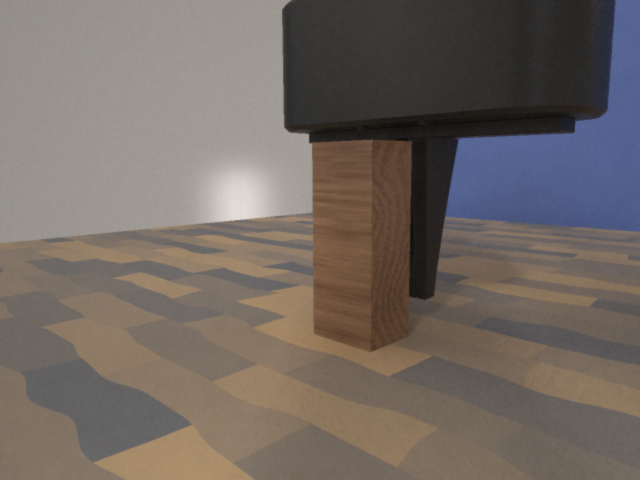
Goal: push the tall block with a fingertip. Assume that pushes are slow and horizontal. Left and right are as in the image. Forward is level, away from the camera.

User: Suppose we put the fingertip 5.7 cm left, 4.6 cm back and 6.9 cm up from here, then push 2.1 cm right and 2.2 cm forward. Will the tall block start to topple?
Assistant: Yes

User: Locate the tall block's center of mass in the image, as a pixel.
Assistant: [360, 241]
